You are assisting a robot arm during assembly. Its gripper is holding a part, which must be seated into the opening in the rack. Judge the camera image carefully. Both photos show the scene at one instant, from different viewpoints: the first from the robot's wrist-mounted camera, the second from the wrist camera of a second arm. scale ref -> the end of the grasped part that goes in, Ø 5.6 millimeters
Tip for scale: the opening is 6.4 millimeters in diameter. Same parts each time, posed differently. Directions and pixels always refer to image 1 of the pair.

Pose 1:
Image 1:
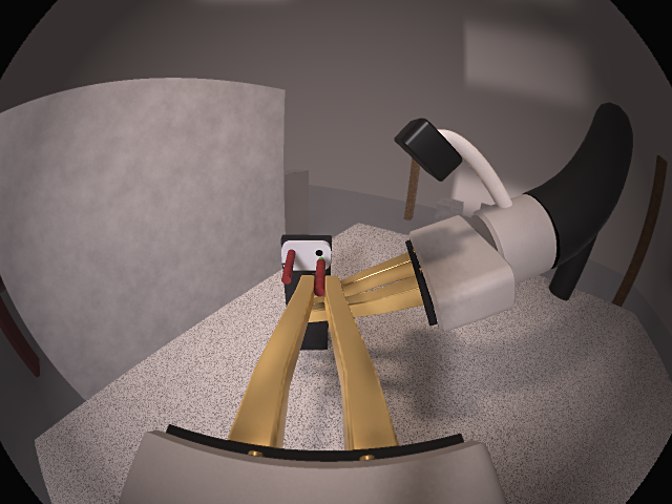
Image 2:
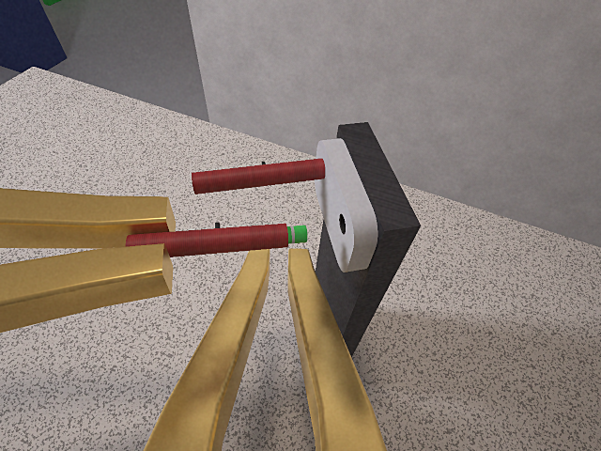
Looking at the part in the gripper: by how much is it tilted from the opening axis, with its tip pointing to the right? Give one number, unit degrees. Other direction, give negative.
2
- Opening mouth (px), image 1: (319,253)
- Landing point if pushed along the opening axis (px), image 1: (320,253)

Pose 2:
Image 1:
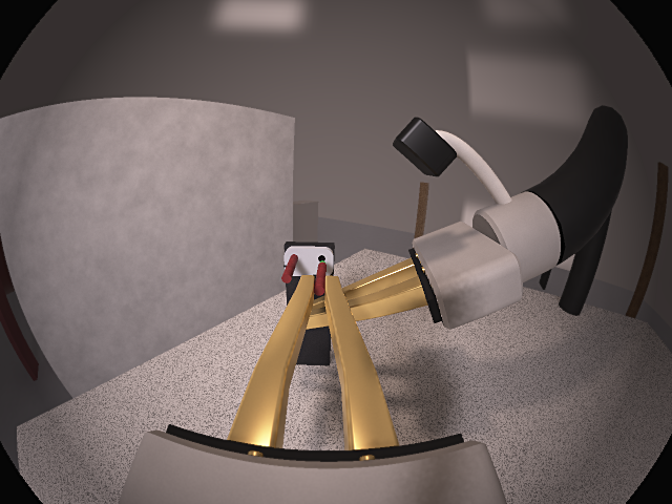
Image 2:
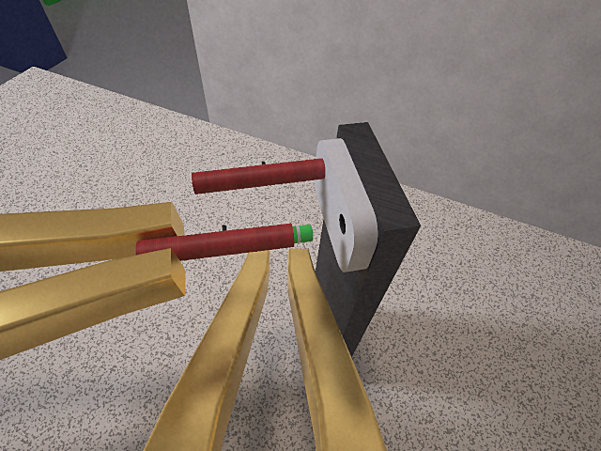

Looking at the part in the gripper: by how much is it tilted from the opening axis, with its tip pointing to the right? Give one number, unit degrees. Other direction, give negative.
2
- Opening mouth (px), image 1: (321,258)
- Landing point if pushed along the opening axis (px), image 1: (322,259)

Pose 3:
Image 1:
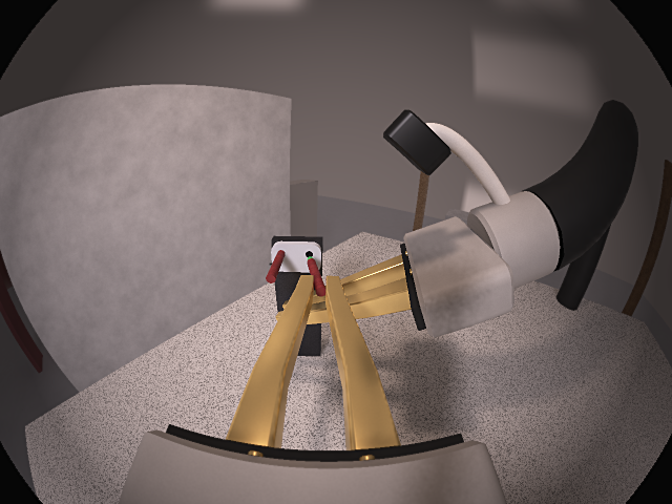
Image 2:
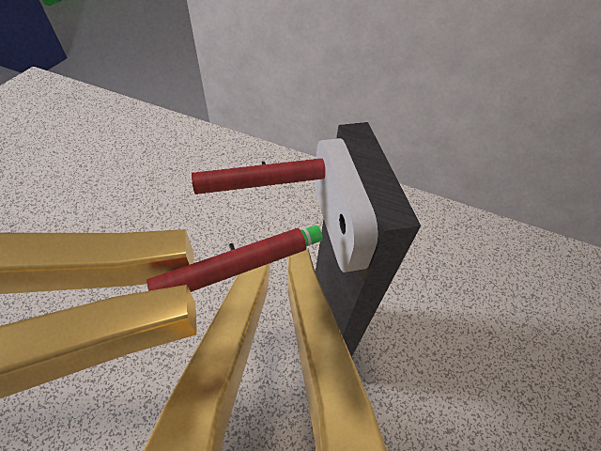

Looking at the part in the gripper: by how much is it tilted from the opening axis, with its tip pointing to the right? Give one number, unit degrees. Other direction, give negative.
-12
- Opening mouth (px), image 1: (309,254)
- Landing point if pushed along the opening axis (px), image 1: (310,255)

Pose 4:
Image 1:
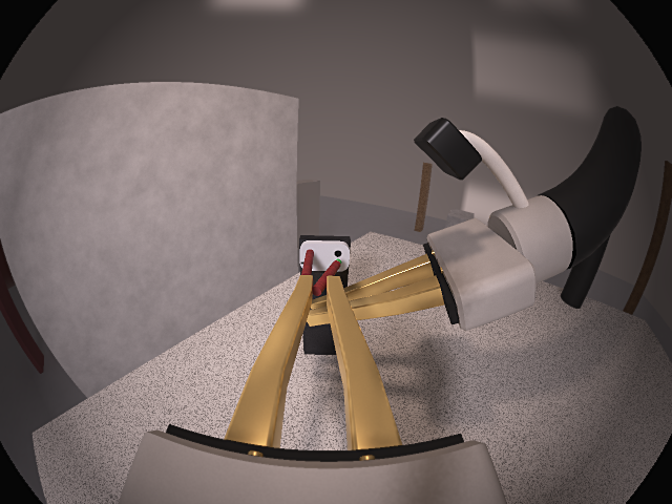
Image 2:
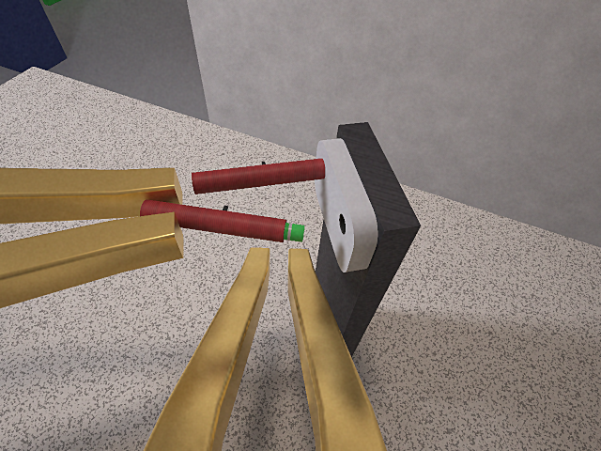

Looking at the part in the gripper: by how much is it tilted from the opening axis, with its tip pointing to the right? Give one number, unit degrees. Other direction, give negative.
19
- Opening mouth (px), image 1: (338,253)
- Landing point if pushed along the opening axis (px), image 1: (338,255)
